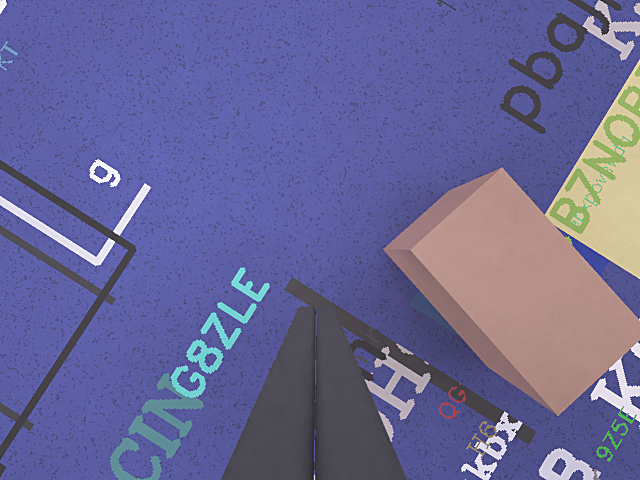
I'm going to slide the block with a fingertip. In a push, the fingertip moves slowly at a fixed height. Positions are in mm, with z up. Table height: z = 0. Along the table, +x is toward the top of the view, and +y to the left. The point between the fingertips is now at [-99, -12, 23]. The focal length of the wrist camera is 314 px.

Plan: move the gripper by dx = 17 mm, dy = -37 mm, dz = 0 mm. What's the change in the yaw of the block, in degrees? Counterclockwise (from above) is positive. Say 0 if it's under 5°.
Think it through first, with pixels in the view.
The push goes from [316, 325] to [449, 262].
In the view, it goes mostly right.
The center of mass is at [493, 283]. Projected to the push's height, it's at [508, 286].
The push's line passes above the center of mass.
Pushing right, above the center of mass, turns it clockwise.
Answer: -21
